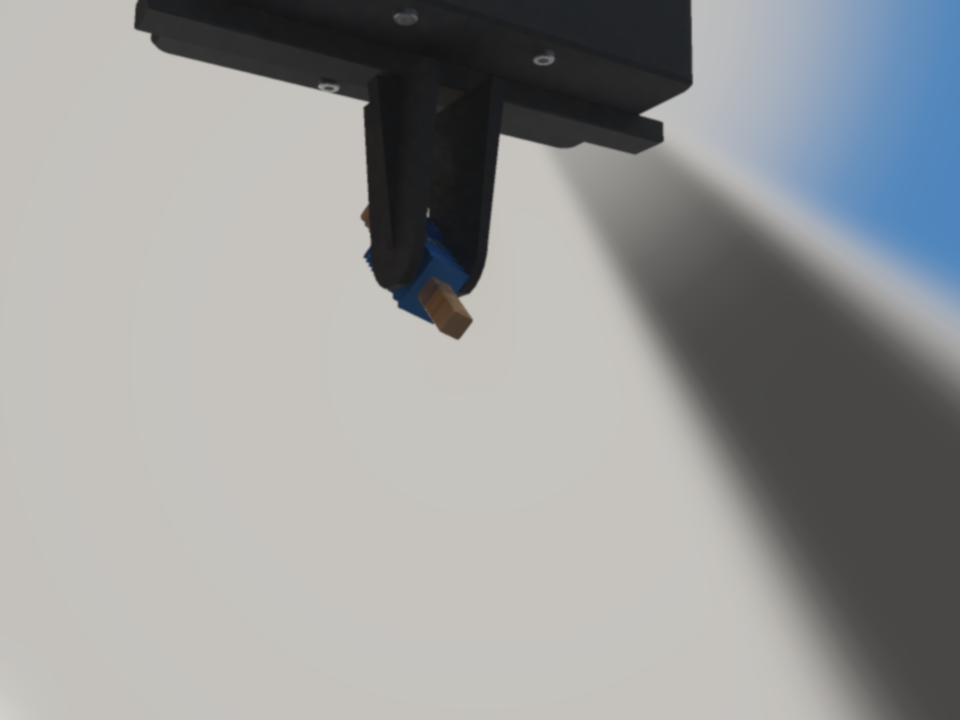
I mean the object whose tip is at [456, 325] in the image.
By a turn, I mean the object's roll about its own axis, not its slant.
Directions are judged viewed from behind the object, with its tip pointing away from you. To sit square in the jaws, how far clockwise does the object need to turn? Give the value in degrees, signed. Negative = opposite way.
17
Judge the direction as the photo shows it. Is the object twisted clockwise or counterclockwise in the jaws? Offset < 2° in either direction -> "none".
Clockwise
